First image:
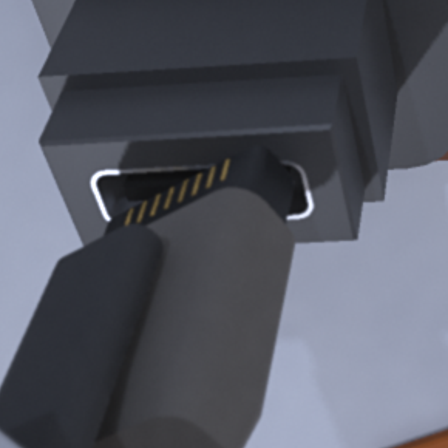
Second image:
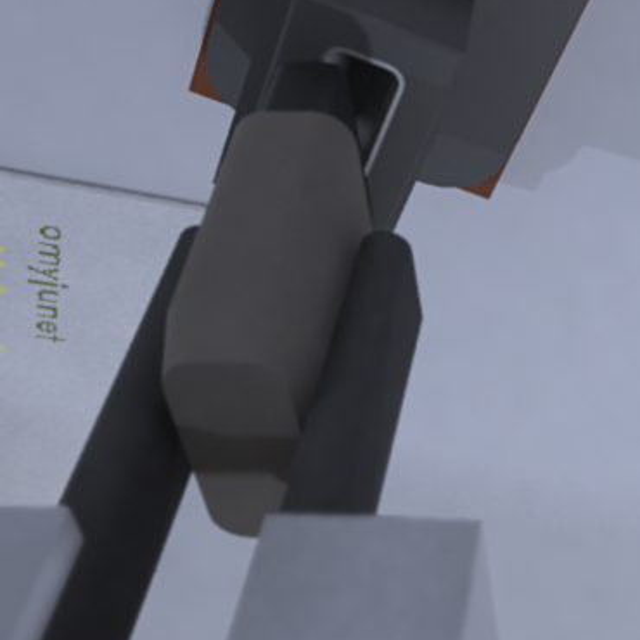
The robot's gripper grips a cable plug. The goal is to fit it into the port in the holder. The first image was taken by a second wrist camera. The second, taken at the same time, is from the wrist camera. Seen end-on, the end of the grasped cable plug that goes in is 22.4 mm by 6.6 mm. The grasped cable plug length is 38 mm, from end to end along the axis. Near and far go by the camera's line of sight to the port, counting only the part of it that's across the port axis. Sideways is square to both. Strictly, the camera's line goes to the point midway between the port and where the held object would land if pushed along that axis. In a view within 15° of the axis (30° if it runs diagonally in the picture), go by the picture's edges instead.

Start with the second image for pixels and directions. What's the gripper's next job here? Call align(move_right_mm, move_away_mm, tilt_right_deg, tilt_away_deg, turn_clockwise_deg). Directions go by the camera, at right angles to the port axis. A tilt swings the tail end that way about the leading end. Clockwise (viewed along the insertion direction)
align(0.0, 0.0, 0, 0, 25)
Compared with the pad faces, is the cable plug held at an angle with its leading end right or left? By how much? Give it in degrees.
2° left
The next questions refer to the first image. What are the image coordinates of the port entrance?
(203,194)
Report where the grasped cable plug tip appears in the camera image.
(200,202)
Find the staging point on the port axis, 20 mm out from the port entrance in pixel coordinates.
(166,321)
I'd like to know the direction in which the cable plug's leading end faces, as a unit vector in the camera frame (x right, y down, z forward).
[0.01, -0.73, 0.69]
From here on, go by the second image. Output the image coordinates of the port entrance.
(332,150)
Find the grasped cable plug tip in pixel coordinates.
(329,158)
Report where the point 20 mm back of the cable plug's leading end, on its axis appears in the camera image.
(291,297)
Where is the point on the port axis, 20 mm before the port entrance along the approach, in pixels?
(294,286)
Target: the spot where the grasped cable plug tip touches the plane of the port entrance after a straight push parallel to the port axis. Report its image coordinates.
(332,150)
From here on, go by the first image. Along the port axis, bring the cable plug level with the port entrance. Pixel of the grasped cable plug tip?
(202,194)
